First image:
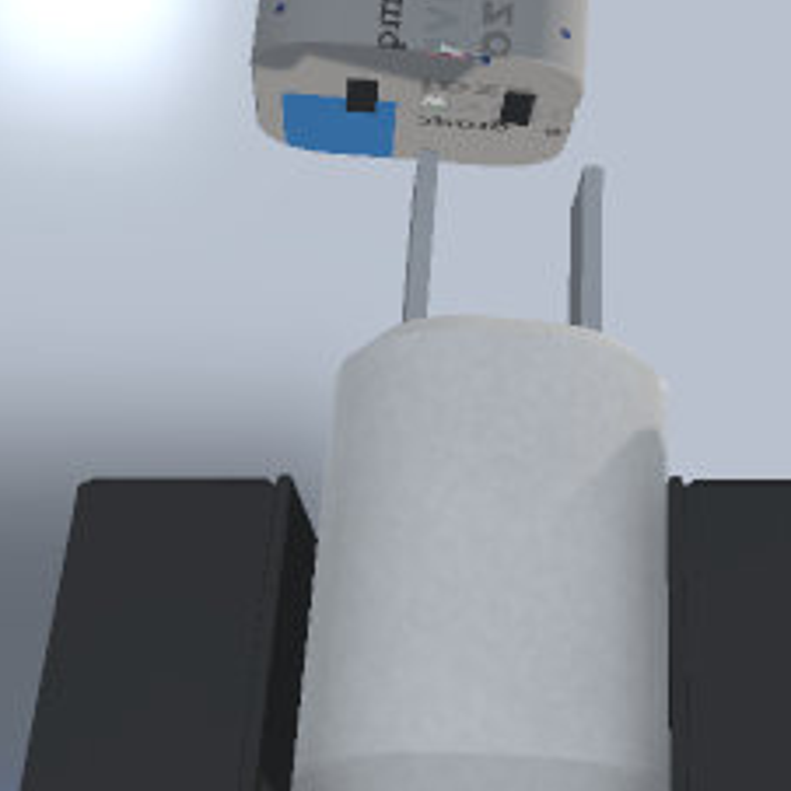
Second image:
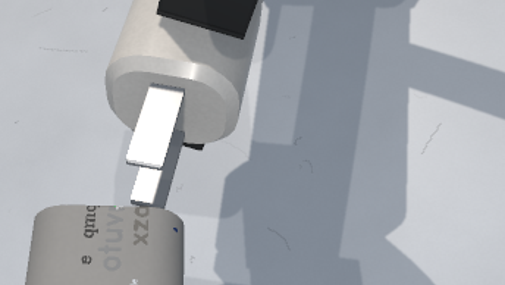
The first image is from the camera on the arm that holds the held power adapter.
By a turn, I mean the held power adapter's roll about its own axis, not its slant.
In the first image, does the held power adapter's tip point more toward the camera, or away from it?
Away
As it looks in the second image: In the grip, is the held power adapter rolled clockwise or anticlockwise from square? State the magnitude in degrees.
Anticlockwise, 11 degrees
